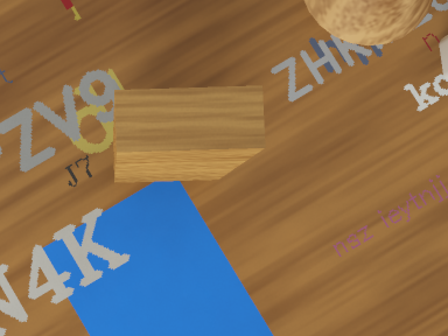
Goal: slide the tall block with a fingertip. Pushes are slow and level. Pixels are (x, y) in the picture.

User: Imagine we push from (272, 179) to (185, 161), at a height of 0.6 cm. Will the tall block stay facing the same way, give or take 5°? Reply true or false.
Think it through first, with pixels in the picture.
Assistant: In the picture, it goes mostly left.
The center of mass is at (175, 142). Projected to the push's height, it's at (166, 157).
The push's line passes through the center of mass.
Pushing left, through the center of mass, slides it with almost no turn.
Answer: true
